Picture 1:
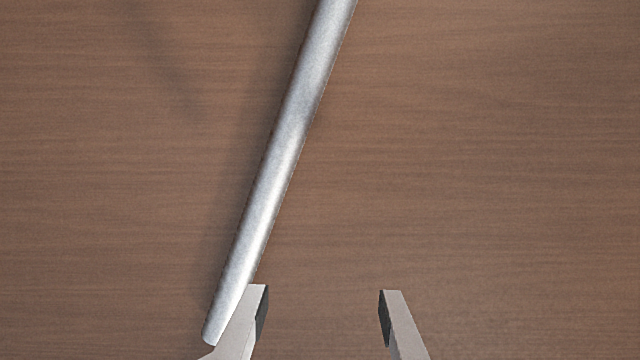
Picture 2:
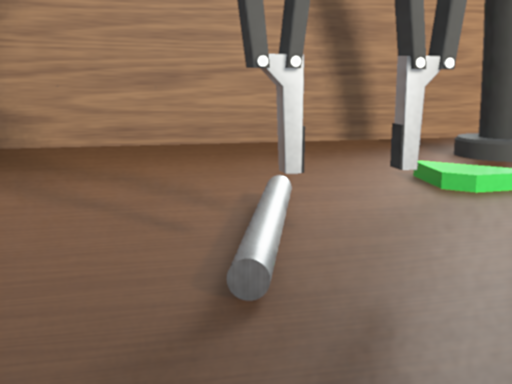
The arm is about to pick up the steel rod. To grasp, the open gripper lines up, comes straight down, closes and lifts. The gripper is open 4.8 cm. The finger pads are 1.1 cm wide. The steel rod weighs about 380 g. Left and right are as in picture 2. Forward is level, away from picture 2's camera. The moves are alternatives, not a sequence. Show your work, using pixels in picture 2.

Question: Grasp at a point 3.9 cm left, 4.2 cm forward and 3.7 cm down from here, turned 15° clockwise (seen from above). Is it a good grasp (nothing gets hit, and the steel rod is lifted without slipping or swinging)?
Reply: Open fingertips: (221, 224) and (309, 225)
Their height above the table: 0.6 cm
Way in: clear.
The fingers overlap it by 1.1 cm from their tips.
Width at the pads: 1.8 cm
Once gripped, the pads press on it head-on.
Weight: about 380 g
Center of mass: (267, 221), 0.2 cm horizontally from the middle of where it's gripped
The pads can hold that.
Answer: Yes.

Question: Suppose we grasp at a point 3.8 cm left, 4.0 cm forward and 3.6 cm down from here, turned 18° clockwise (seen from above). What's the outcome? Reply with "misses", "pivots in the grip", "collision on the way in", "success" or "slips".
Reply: Open fingertips: (223, 223) and (311, 225)
Their height above the table: 0.7 cm
Way in: clear.
The fingers overlap it by 1.0 cm from their tips.
Width at the pads: 1.6 cm
Once gripped, the pads press on it head-on.
Weight: about 380 g
Center of mass: (267, 221), 0.0 cm horizontally from the middle of where it's gripped
The pads can hold that.
Answer: success

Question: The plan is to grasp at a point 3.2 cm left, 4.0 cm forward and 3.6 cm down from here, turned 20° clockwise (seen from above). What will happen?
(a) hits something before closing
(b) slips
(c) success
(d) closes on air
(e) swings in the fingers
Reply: Open fingertips: (233, 222) and (321, 225)
Their height above the table: 0.7 cm
Way in: clear.
The fingers overlap it by 1.0 cm from their tips.
Width at the pads: 1.6 cm
Once gripped, the pads press on it head-on.
Weight: about 380 g
Center of mass: (267, 221), 0.1 cm horizontally from the middle of where it's gripped
The pads can hold that.
Answer: c

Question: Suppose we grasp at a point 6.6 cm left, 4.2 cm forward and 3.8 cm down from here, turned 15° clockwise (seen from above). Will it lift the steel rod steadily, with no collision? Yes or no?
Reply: Open fingertips: (172, 226) and (259, 227)
Their height above the table: 0.5 cm
Way in: a finger hits the steel rod at (268, 203).
Answer: No

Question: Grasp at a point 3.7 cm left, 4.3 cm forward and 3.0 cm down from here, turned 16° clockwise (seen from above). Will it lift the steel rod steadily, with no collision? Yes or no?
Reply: Open fingertips: (224, 210) and (312, 211)
Their height above the table: 1.4 cm
Way in: clear.
The fingers overlap it by 0.4 cm from their tips.
They meet a corner or a slope.
That's too steep for friction to hold.
Answer: No
